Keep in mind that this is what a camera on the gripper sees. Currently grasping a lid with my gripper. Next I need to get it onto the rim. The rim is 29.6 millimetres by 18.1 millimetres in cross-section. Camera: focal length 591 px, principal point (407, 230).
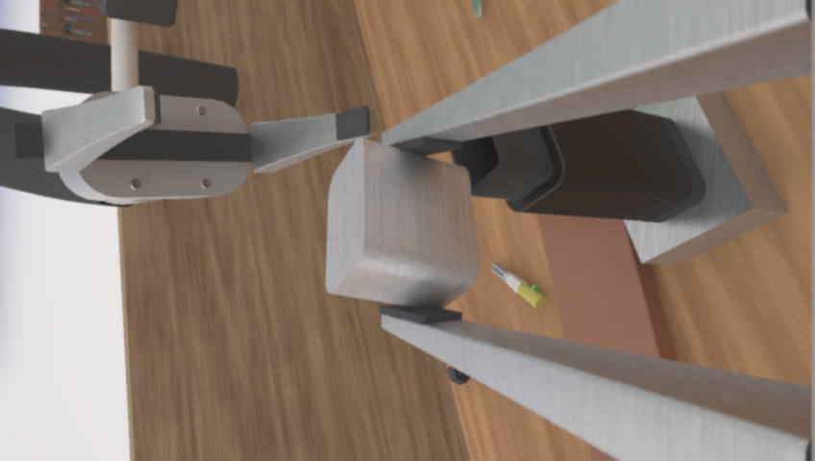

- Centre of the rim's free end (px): (469, 139)
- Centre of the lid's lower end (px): (450, 238)
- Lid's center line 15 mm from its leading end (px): (399, 227)
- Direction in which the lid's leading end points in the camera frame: [0.89, 0.20, 0.41]
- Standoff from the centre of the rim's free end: 13 mm
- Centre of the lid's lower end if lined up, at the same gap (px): (434, 133)
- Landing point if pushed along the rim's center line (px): (486, 239)
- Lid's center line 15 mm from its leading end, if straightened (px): (403, 236)
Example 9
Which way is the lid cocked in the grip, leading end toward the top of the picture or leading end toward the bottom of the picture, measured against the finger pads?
Down
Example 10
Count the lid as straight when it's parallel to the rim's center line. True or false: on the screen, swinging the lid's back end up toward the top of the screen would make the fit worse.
True
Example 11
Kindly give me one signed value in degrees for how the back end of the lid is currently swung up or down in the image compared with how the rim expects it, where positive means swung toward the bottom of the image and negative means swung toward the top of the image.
-8°
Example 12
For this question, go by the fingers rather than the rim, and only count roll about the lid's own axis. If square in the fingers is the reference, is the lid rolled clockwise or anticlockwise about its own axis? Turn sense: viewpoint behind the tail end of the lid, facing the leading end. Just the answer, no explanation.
Anticlockwise
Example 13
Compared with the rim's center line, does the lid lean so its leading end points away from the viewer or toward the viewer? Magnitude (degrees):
12° toward
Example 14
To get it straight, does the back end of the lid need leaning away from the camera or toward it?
Toward the camera
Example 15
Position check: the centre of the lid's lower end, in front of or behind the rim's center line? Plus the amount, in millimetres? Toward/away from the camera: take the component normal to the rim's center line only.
11 mm in front
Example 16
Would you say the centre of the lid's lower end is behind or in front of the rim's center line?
In front
